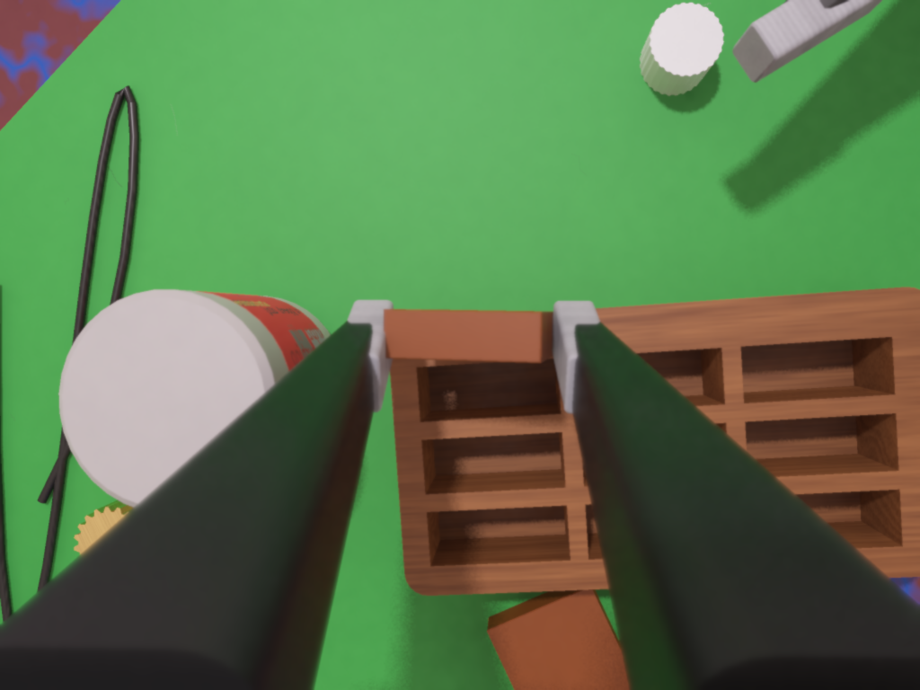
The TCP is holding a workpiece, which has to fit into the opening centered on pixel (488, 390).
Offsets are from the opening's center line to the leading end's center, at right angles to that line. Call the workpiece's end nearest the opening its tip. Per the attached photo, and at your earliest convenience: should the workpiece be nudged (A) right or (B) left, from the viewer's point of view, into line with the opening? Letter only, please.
B

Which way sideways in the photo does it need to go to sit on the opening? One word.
left

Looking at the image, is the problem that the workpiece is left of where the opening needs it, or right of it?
It's right of it.

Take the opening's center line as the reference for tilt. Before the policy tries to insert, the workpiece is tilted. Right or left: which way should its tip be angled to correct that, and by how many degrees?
Left, 7.4 degrees

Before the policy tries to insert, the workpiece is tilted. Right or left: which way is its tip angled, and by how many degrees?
Right, 7.4 degrees

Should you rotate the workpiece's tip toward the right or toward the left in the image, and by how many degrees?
Toward the left, 7.4°

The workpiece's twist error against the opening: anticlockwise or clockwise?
The twist error is clockwise.

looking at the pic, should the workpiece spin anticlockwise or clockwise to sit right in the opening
anticlockwise

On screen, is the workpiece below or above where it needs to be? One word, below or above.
above

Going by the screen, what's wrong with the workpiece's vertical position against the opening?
It's high
